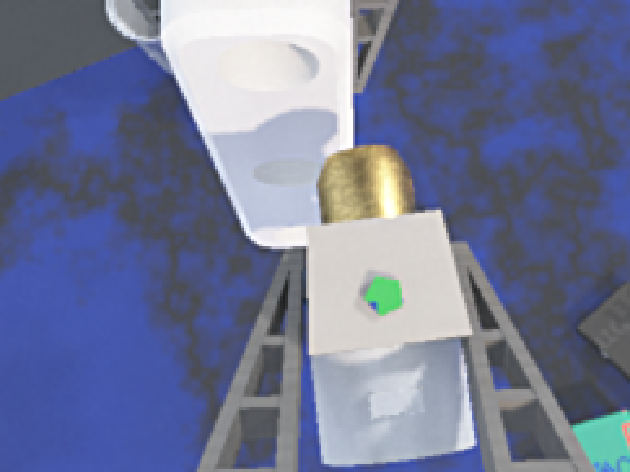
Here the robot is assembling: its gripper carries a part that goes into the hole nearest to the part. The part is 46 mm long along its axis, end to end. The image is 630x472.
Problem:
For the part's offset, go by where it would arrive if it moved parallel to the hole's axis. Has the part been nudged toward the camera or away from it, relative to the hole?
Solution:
Away from it

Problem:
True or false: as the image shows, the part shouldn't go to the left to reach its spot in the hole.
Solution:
False

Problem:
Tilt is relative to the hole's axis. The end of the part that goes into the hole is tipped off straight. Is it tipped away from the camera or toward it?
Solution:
toward

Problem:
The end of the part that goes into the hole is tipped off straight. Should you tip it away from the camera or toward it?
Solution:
away

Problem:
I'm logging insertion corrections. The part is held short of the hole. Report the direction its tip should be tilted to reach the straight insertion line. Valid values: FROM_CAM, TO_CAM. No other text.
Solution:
FROM_CAM

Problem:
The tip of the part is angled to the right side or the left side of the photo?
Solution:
It is angled to the left side.
